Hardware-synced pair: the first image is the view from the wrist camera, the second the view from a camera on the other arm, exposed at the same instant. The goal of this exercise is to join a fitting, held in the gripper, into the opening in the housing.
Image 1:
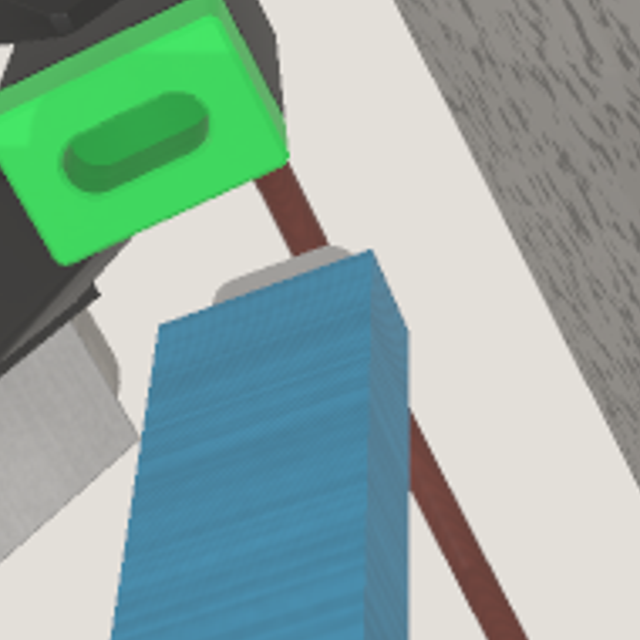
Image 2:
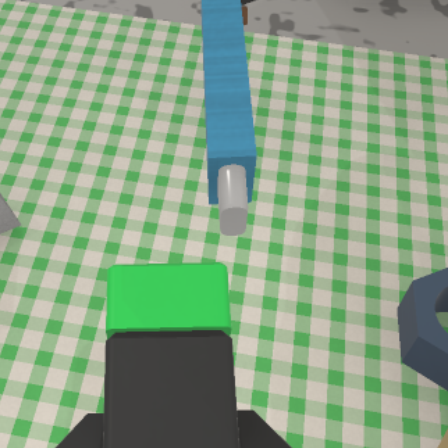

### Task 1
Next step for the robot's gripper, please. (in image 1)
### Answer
Swing the fitting's rear end 4° right, pivoting on its tip. Twist it 3° counterclockwise, as seen from its rear end. Shift the fitting 9.6 mm left and 4.3 mm towards the camera. Then guide it straight in.
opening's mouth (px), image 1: (135, 146)
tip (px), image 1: (286, 285)
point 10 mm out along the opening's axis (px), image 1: (127, 203)
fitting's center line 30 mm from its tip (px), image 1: (263, 593)
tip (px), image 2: (233, 222)
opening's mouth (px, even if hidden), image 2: (167, 296)
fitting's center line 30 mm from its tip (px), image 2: (220, 25)
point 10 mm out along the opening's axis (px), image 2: (166, 212)
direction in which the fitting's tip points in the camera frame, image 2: [0.02, 0.91, -0.42]
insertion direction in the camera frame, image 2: [0.02, 0.87, -0.49]
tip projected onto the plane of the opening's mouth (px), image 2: (240, 316)
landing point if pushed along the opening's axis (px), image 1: (280, 208)
